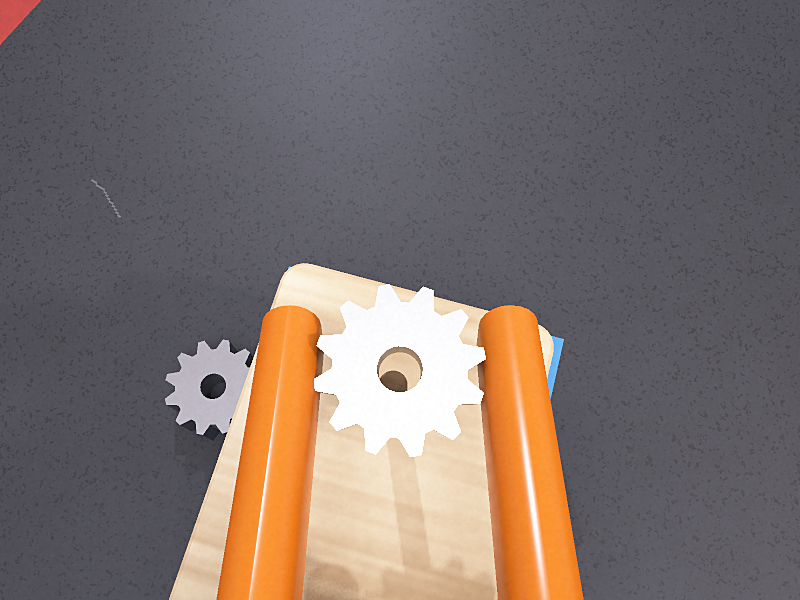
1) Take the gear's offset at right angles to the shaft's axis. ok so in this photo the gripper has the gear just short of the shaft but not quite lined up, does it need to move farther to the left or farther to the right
farther to the left
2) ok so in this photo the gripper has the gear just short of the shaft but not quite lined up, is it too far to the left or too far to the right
too far to the right
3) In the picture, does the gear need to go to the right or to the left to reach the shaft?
It needs to go to the left.
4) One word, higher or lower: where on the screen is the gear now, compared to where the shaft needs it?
higher
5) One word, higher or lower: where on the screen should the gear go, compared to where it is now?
lower
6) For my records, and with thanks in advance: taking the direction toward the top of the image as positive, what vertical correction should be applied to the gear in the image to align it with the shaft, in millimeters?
-1 mm
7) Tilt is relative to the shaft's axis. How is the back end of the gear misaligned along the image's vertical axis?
Tilted down
